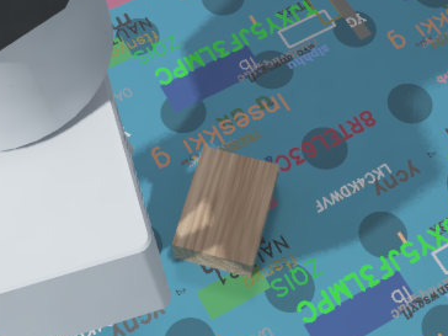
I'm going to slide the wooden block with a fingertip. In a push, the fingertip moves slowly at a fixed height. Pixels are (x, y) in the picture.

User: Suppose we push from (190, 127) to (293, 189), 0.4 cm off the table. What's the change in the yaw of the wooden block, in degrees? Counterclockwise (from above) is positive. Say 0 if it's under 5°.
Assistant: -16
